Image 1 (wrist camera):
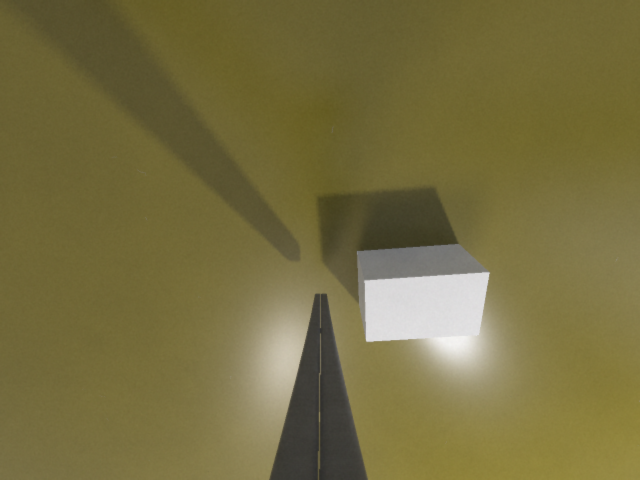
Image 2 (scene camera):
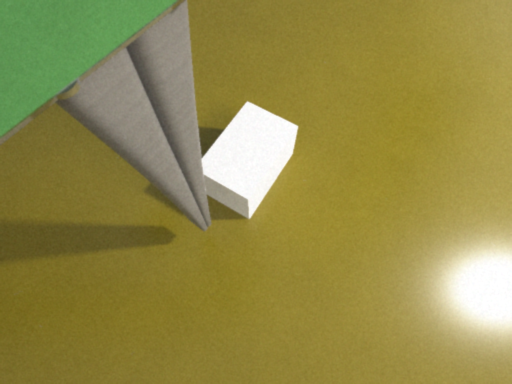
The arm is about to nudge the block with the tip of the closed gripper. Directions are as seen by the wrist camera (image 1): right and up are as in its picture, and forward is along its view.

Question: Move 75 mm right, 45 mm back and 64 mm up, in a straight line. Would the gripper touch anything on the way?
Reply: Yes
